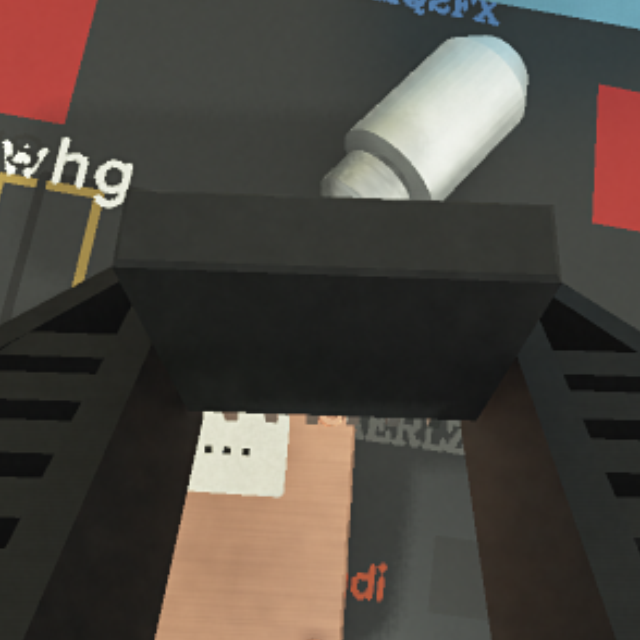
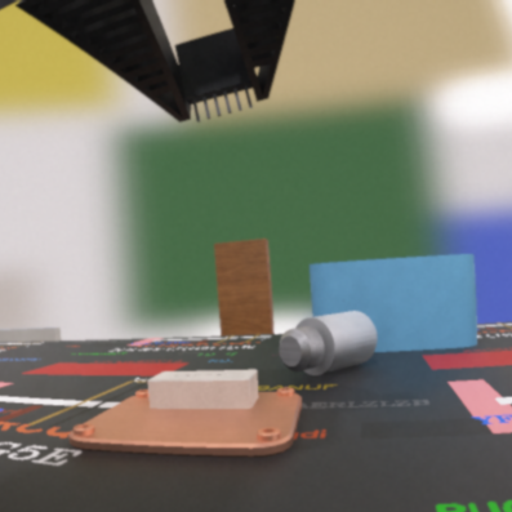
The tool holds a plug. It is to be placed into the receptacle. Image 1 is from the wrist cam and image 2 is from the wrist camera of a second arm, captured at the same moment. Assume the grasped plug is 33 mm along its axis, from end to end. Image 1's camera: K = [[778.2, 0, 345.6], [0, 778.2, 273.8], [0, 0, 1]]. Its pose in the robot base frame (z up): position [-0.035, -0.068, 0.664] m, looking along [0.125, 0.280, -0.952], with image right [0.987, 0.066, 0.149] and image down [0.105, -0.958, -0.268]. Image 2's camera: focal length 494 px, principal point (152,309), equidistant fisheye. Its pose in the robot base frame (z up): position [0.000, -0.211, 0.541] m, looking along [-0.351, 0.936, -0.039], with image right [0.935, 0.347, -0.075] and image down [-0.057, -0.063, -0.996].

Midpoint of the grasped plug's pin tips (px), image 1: (332,418)
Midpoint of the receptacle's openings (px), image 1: (198,448)
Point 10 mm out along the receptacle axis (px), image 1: (197,445)
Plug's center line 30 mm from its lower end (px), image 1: (338,257)
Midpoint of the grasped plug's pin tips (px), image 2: (224,114)
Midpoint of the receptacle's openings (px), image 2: (203,374)
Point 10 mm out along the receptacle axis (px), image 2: (201,344)
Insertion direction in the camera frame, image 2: [0.08, 1.00, 0.04]
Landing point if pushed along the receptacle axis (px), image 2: (246,374)
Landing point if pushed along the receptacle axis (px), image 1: (274,458)
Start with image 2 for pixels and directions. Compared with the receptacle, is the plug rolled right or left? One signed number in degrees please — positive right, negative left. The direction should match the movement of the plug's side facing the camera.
1
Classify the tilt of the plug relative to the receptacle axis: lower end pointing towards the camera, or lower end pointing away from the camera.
Towards
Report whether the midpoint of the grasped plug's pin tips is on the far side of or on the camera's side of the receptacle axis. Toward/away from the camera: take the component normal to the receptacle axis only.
Camera's side
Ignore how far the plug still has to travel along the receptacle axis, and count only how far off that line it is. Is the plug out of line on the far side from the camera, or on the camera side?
On the camera side, 4.0 mm.
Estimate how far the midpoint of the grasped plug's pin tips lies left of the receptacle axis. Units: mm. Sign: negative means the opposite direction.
-13.7
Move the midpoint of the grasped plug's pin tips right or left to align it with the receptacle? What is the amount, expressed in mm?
Left, 13.7 mm
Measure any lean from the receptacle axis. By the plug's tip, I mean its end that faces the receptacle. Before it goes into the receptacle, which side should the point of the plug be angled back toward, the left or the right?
It should be angled back toward the left.
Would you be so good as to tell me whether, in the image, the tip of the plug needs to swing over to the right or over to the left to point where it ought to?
It needs to swing 5° over to the left.
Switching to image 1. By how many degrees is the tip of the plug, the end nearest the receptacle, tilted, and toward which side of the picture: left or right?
7° to the right
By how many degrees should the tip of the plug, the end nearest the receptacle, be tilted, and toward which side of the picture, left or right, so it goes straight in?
7° to the left
